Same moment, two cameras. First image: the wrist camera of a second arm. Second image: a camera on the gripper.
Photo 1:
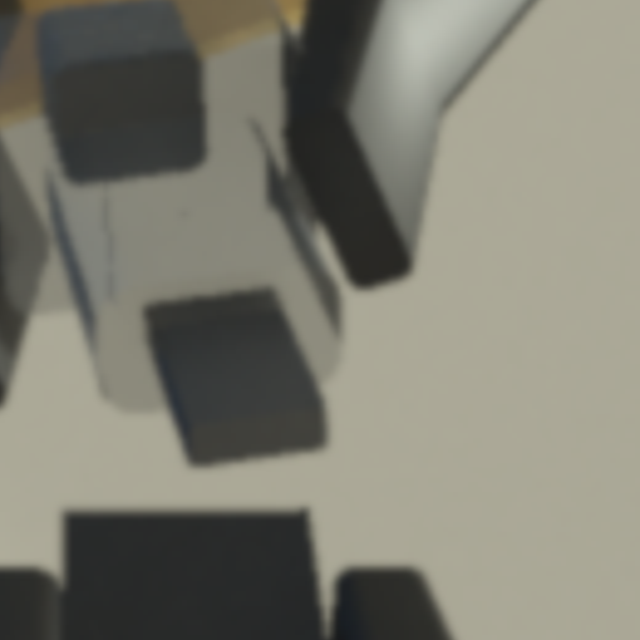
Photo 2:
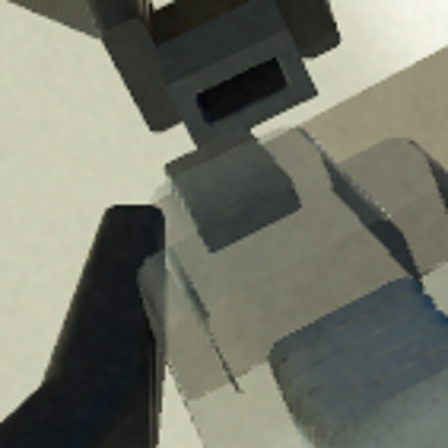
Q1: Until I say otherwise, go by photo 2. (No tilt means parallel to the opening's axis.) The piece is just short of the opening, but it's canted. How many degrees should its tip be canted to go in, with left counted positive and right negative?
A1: -8°
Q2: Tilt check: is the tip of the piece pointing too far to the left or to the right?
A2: left
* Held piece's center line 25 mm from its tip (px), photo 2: [287, 265]
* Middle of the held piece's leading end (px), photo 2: [210, 159]
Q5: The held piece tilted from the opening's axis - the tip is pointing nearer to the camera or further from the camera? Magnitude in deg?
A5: 1° further
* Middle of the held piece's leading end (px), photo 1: [258, 438]
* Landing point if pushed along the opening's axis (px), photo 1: [274, 564]
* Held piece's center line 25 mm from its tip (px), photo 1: [178, 235]
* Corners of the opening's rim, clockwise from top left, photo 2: [195, 96], [276, 57], [290, 86], [209, 125]
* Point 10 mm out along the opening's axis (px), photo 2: [255, 129]
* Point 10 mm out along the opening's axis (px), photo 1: [177, 464]
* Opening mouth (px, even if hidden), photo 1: [184, 569]
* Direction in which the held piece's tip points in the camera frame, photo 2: [-0.28, -0.16, 0.94]
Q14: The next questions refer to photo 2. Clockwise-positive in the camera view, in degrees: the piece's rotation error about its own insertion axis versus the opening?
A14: 4°
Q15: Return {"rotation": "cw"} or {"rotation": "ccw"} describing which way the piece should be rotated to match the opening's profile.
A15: {"rotation": "ccw"}
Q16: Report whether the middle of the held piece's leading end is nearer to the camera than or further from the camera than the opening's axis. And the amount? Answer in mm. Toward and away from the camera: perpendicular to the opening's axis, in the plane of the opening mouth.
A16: 0 mm
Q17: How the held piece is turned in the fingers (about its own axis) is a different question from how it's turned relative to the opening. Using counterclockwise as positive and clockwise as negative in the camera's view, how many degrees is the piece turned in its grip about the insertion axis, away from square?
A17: +22°
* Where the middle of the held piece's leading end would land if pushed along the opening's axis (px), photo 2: [197, 110]
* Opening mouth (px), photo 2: [242, 91]
